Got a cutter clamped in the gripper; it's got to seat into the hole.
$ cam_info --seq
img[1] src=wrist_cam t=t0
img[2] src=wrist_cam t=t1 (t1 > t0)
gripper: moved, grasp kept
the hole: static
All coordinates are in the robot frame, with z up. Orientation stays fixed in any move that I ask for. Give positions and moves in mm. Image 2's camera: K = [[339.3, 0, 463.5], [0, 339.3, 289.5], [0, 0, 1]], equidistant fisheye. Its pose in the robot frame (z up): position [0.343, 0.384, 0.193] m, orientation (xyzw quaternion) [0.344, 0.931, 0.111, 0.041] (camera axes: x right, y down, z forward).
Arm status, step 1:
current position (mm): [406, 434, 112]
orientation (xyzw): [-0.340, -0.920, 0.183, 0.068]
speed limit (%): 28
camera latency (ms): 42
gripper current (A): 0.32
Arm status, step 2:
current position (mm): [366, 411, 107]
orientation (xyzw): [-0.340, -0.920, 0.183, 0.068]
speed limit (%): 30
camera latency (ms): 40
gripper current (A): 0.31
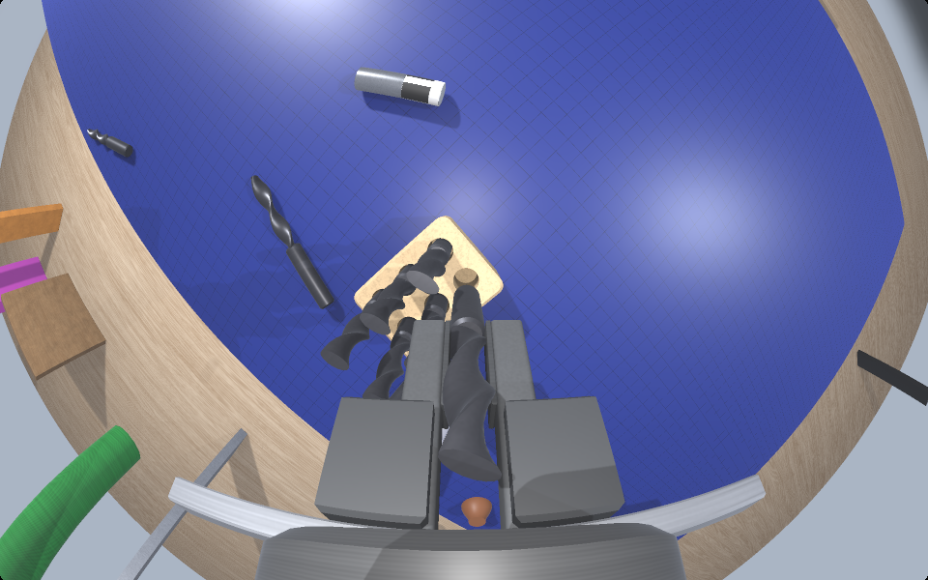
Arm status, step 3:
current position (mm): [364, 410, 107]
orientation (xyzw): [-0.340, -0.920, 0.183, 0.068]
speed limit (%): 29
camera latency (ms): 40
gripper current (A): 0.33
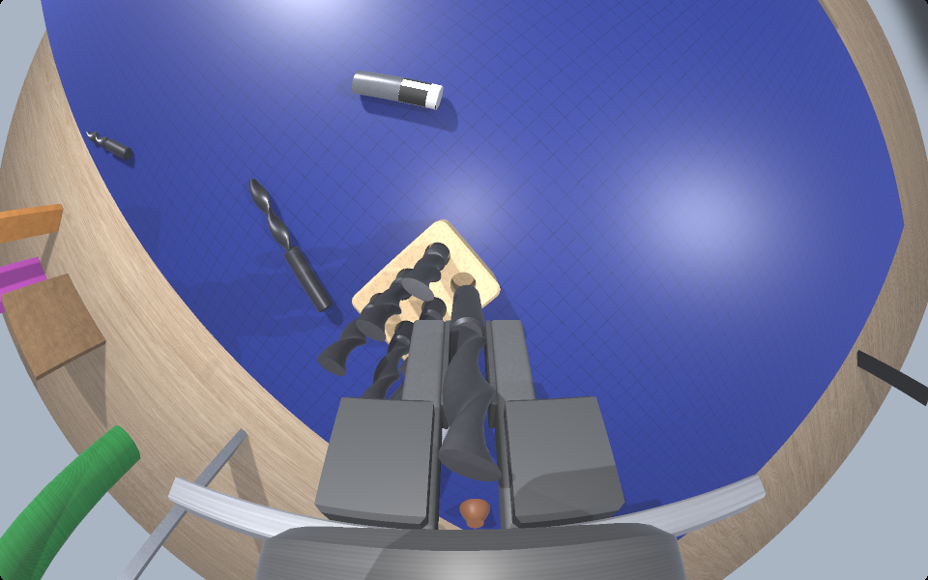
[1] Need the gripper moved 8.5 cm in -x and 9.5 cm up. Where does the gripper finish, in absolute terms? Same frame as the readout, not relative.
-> [279, 410, 202]
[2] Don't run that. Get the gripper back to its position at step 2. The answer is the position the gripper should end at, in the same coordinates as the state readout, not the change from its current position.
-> [366, 411, 107]
